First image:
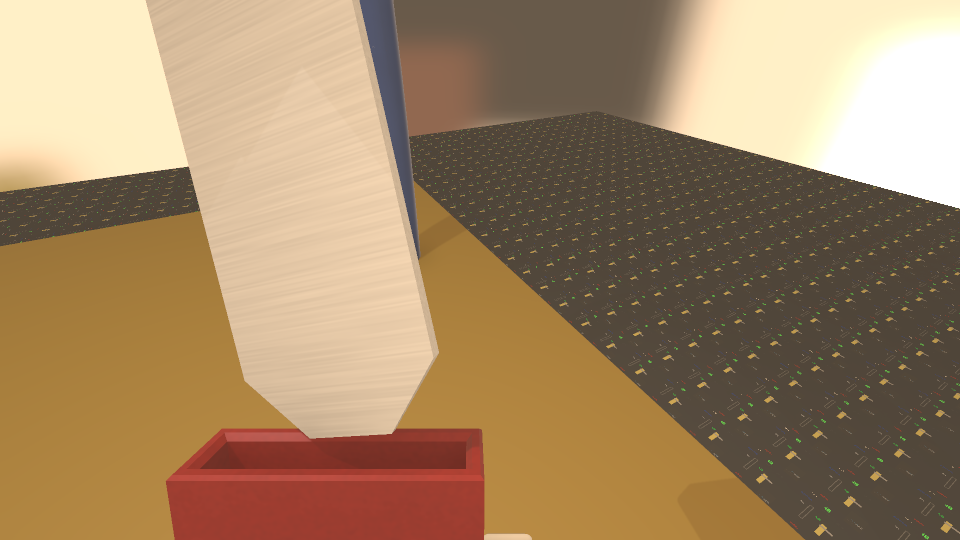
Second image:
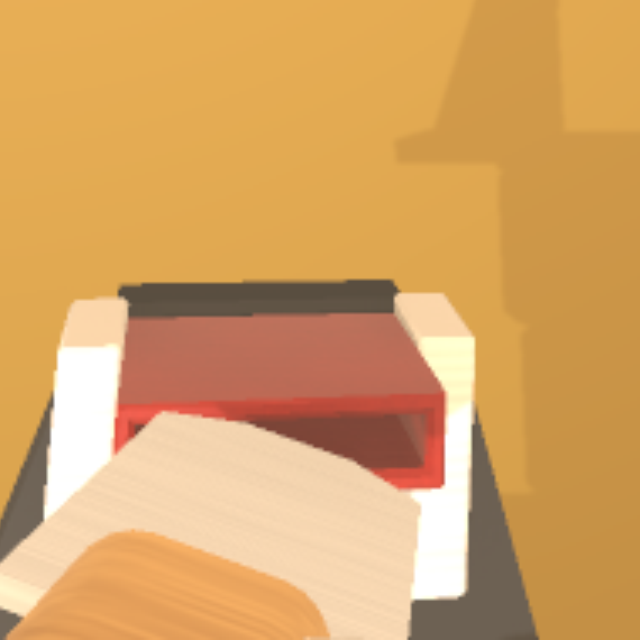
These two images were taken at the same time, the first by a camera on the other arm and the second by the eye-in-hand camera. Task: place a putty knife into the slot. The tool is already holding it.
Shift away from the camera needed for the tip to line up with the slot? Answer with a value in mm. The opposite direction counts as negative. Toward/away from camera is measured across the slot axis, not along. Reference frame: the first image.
-0.2

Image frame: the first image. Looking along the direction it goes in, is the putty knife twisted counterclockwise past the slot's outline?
No.

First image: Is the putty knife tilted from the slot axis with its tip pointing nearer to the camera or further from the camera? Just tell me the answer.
Nearer

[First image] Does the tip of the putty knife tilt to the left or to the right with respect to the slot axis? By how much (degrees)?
9 degrees right

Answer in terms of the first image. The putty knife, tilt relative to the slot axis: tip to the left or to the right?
Right
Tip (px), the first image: [351, 434]
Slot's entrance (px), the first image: [339, 449]
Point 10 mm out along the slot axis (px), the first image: [334, 367]
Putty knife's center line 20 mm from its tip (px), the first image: [309, 264]
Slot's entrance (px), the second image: [283, 448]
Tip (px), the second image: [297, 446]
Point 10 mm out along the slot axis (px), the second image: [292, 486]
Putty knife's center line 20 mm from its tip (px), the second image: [269, 501]
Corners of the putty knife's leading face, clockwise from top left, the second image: [245, 423], [352, 461], [350, 469], [243, 431]
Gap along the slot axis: 1.5 mm
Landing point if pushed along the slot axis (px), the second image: [296, 441]
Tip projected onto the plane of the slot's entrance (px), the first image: [351, 446]

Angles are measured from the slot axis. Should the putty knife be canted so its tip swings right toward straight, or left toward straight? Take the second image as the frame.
Left

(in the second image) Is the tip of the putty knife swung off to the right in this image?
Yes.
